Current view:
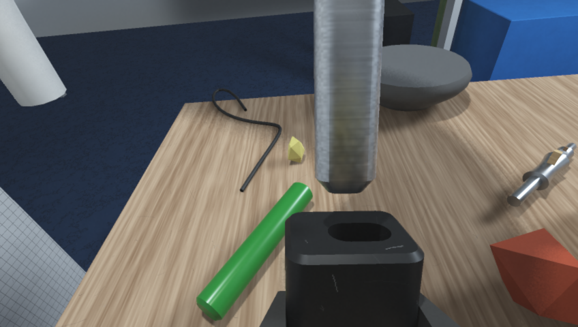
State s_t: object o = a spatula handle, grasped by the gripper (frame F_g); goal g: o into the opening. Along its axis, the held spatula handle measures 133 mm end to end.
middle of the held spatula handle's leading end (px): (344, 189)
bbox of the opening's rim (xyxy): [327, 222, 391, 241]
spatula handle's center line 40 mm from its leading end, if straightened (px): (350, 35)
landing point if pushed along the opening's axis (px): (343, 229)

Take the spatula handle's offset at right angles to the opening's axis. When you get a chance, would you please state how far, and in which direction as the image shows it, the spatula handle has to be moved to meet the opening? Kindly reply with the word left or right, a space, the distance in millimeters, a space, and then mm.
right 4.5 mm

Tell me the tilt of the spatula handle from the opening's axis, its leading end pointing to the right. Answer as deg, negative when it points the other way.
1

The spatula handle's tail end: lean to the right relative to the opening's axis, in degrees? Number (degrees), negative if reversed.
-1
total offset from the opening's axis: 4.5 mm
